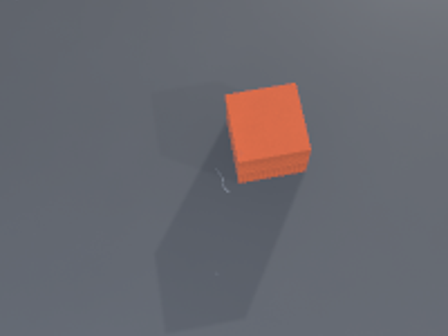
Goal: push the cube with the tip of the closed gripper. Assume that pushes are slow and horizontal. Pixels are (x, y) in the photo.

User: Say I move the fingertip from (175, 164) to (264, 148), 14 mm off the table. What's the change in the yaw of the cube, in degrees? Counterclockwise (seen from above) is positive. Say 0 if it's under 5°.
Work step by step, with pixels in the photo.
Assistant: In the photo, it goes mostly right.
The center of mass is at (266, 134).
The push's line passes below the center of mass.
Pushing right, below the center of mass, turns it counterclockwise.
Answer: 24
